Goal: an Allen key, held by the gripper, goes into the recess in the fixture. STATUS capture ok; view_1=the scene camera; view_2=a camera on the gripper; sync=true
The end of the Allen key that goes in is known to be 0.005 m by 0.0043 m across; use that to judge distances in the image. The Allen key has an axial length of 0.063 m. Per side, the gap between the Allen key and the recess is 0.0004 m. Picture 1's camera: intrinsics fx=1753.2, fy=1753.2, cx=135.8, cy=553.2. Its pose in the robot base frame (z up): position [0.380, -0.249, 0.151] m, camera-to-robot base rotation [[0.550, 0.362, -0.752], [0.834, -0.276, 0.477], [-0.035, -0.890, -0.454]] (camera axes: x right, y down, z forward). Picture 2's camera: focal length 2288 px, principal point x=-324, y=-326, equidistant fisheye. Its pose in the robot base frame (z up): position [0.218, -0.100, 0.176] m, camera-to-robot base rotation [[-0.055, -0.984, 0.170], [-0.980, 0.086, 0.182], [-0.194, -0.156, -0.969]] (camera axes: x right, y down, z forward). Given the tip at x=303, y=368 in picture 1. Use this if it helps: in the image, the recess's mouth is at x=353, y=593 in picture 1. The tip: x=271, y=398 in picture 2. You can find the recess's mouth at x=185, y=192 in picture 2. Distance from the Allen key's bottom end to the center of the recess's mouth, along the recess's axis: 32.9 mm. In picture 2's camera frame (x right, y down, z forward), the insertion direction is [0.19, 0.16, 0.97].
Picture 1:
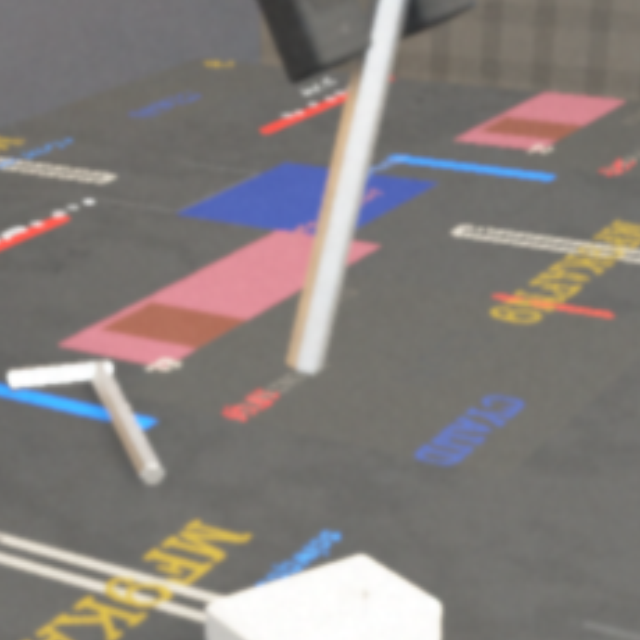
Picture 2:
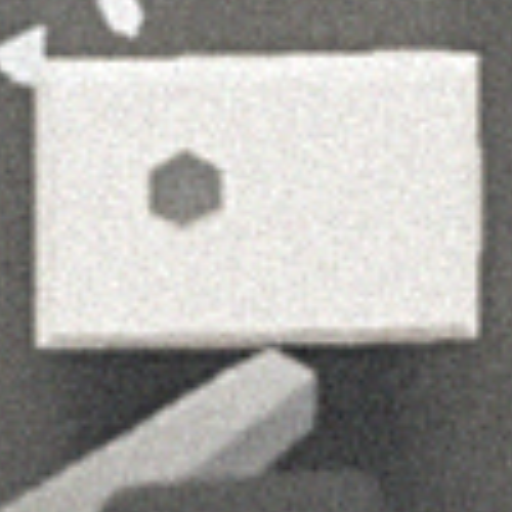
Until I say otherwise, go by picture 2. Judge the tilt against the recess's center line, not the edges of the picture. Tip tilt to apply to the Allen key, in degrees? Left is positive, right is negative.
+14°

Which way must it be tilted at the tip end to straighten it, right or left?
left

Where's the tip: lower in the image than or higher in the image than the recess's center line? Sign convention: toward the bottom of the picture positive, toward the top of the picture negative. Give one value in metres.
0.0081

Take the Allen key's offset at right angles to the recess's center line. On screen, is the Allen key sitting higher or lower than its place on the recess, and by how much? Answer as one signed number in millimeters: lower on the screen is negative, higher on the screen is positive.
-8.1 mm

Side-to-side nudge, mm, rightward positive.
-3.5 mm

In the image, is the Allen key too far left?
No
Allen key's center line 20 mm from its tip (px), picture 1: x=336, y=227
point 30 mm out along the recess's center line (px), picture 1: x=358, y=400
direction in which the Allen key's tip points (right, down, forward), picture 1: [-0.19, 0.92, 0.35]
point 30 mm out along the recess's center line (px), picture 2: x=200, y=232
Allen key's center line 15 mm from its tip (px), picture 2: x=207, y=445
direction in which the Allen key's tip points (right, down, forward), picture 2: [0.43, 0.16, 0.89]
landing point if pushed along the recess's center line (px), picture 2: x=239, y=317
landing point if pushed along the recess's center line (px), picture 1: x=301, y=578
